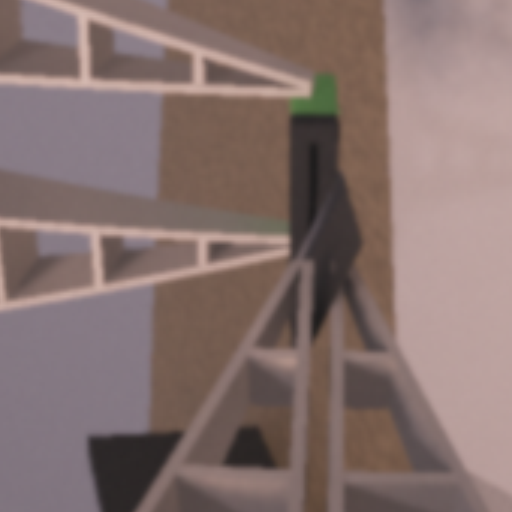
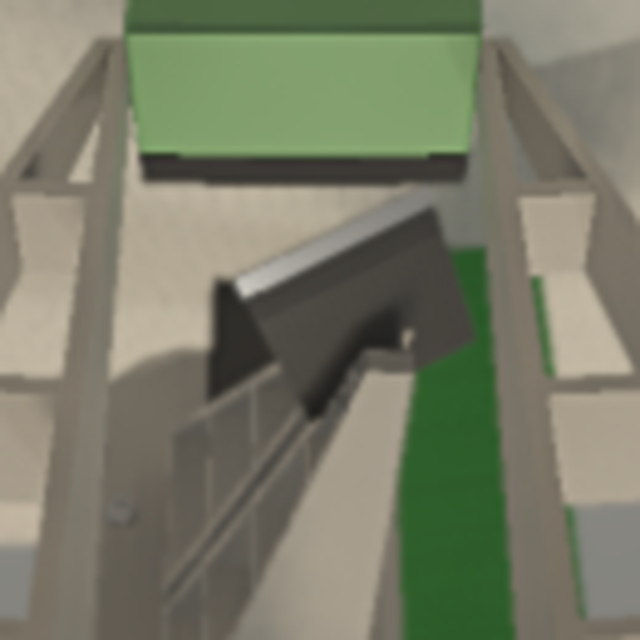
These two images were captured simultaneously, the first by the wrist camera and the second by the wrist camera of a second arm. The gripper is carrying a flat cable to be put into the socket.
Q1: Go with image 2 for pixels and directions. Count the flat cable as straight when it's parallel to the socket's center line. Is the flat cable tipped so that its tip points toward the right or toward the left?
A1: Its tip points toward the left.

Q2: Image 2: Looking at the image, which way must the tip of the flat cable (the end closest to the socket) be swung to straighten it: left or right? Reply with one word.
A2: right

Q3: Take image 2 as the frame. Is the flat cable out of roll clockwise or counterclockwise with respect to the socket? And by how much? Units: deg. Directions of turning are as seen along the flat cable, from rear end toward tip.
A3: 24° clockwise

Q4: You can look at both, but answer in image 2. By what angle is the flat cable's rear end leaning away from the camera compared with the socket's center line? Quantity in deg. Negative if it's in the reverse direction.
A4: 2

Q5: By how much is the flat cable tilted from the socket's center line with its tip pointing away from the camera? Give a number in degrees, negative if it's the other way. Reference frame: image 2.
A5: -2

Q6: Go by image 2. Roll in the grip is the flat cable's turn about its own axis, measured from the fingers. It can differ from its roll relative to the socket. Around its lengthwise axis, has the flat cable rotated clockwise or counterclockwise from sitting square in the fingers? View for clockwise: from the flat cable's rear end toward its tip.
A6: Clockwise

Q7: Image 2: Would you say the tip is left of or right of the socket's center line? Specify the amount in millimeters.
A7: 3 mm right
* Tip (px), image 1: [314, 227]
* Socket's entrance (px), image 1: [313, 200]
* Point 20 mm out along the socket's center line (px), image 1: [314, 258]
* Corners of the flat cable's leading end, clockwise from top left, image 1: [339, 172], [341, 173], [289, 280], [286, 279]
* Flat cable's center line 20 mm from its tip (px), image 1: [321, 268]
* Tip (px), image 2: [331, 230]
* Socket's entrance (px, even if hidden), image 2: [303, 150]
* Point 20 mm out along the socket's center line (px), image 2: [303, 258]
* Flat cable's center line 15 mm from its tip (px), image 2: [358, 297]
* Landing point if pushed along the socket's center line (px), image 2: [332, 151]
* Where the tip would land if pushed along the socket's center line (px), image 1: [313, 186]

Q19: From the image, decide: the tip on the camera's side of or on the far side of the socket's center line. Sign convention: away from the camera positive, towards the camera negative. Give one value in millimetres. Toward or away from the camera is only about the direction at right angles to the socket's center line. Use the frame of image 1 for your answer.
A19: -3

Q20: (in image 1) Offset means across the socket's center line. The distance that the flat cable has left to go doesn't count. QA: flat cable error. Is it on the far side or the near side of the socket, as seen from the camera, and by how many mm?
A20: Near side, 3 mm
